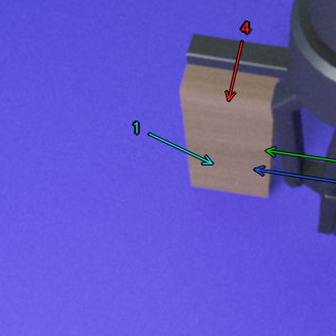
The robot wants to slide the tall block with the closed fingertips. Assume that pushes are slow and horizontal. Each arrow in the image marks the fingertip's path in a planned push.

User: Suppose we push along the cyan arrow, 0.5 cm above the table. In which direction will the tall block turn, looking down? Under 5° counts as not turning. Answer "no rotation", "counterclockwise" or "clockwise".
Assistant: no rotation
